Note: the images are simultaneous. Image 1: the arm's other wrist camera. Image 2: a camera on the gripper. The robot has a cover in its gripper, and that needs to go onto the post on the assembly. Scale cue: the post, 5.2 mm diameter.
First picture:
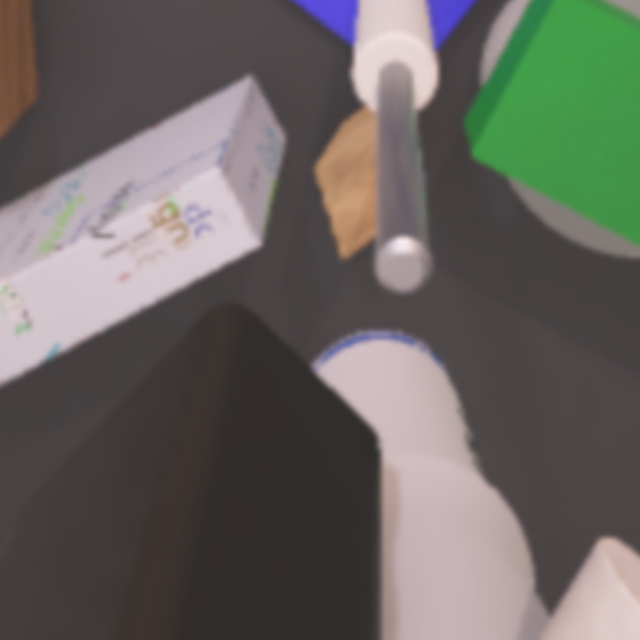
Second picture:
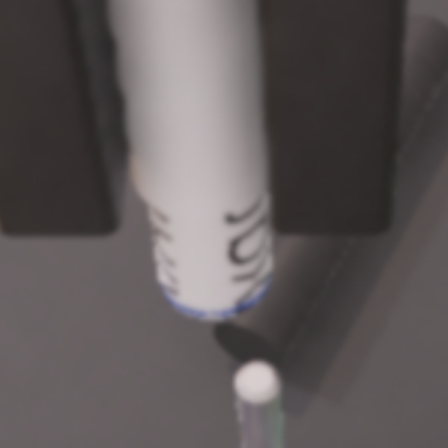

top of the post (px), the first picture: (403, 270)
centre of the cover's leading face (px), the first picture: (376, 420)
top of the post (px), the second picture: (257, 378)
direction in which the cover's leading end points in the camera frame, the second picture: [0.02, 0.75, 0.66]
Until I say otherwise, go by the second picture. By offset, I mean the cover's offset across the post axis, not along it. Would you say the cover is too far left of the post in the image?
Yes
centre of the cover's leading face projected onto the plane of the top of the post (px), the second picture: (227, 378)
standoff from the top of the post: 22.1 mm
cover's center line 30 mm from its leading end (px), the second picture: (191, 56)
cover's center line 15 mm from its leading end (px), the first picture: (402, 584)
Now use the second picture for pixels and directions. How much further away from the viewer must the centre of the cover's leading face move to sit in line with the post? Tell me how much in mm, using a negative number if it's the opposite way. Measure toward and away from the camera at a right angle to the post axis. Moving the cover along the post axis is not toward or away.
-0.5
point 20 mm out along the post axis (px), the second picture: (250, 288)
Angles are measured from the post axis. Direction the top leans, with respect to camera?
Away from the camera.
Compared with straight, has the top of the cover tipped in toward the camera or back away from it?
It has tipped 10 degrees back away from the camera.
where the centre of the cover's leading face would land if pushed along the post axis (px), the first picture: (377, 244)
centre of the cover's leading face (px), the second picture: (216, 277)
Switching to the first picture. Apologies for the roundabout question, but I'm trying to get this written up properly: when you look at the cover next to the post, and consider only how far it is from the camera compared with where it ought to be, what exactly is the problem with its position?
It's too close to the camera
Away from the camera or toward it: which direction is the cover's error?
Toward the camera.
